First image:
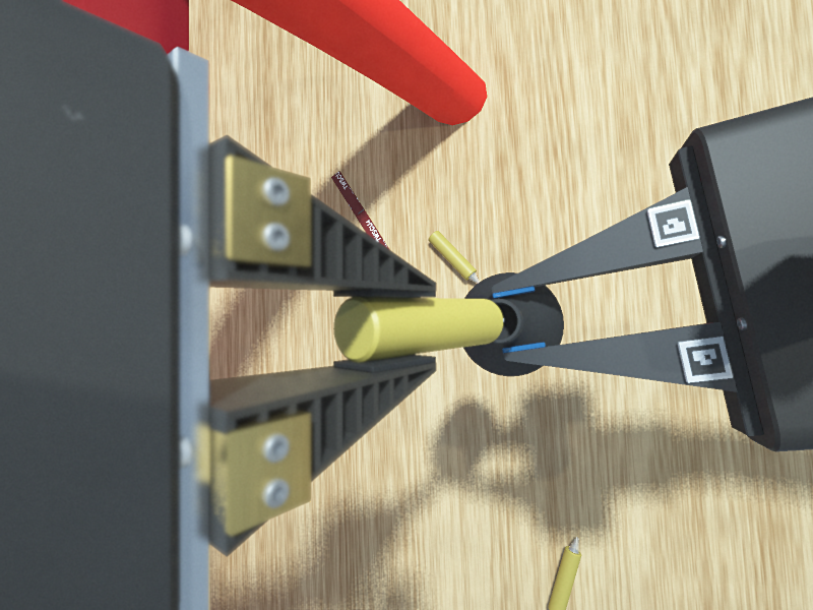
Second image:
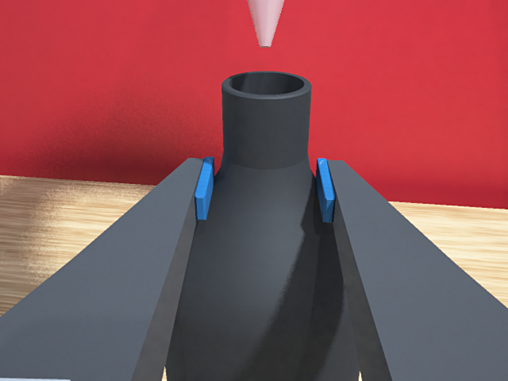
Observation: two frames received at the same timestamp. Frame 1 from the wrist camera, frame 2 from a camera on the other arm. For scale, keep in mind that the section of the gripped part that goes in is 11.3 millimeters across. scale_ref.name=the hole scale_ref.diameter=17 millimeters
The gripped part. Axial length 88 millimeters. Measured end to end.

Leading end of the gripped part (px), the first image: (501, 320)
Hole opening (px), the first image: (498, 320)
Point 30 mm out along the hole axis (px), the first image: (489, 318)
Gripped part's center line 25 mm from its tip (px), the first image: (471, 322)
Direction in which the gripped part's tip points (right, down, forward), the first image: [0.64, 0.00, 0.77]
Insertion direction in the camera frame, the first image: [0.32, 0.07, 0.95]
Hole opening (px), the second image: (266, 82)
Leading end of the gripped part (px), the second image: (265, 46)
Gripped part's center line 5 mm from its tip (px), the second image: (265, 22)
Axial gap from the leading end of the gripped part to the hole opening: 8.5 mm
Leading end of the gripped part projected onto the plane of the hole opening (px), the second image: (264, 86)
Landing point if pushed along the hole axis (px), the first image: (503, 320)

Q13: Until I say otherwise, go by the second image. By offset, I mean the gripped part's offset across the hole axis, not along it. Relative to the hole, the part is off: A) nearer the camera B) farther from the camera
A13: A

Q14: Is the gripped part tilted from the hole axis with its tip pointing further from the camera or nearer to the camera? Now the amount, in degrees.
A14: 21° nearer

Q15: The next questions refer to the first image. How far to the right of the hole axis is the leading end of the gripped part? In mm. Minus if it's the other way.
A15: 2.4

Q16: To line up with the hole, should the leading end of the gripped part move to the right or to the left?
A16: Left

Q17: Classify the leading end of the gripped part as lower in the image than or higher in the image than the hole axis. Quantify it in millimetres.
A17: 0.1 mm lower
